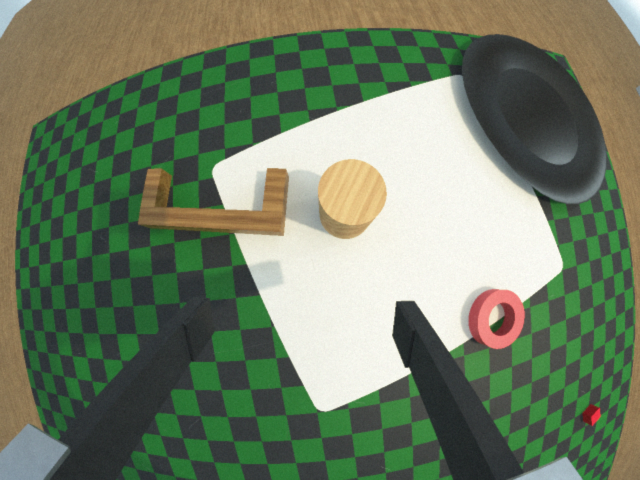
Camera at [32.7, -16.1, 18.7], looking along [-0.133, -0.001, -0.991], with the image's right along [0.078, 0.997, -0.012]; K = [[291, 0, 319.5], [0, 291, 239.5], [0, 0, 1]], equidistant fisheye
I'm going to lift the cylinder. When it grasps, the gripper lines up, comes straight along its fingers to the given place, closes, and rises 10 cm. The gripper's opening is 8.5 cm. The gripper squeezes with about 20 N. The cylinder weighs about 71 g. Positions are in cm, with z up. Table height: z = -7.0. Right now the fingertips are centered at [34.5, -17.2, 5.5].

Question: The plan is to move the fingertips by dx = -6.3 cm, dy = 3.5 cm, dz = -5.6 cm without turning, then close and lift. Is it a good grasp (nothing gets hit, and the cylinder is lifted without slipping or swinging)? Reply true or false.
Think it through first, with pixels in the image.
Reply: Open fingertips: [289, 206] and [414, 208]
Their height above the table: 6.8 cm
Way in: clear.
The fingers overlap it by 0.4 cm from their tips.
They meet a corner or a slope.
That's too steep for friction to hold.
Answer: false

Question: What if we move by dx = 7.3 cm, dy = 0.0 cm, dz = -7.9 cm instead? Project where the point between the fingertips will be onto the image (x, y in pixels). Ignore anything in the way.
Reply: [317, 397]

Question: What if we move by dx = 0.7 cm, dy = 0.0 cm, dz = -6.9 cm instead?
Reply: [309, 315]

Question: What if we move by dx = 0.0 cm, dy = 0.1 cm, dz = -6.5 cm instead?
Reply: [310, 306]

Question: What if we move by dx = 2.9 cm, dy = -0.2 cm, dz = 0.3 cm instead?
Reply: [301, 382]

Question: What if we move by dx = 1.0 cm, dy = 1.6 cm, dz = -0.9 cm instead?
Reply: [336, 335]

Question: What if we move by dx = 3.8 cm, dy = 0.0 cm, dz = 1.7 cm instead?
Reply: [305, 413]

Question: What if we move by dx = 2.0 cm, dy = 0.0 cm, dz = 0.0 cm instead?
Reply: [304, 360]

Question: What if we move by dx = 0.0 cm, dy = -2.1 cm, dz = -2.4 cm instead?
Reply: [265, 315]
